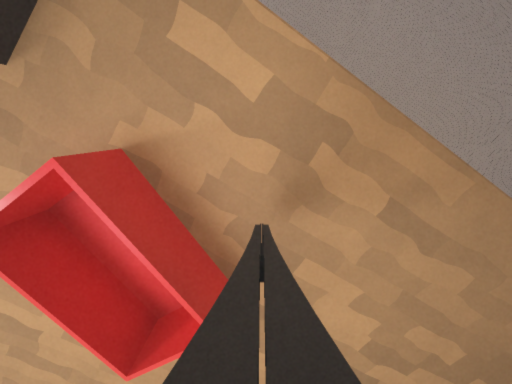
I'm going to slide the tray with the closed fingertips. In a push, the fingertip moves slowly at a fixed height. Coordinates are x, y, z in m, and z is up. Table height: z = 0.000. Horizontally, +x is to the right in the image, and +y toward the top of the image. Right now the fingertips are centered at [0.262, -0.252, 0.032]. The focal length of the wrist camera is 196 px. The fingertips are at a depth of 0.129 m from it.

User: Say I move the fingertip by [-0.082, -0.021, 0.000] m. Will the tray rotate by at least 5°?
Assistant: No

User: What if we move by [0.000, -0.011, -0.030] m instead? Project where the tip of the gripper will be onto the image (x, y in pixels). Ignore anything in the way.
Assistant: [261, 227]

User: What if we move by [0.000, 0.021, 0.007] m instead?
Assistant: [262, 209]
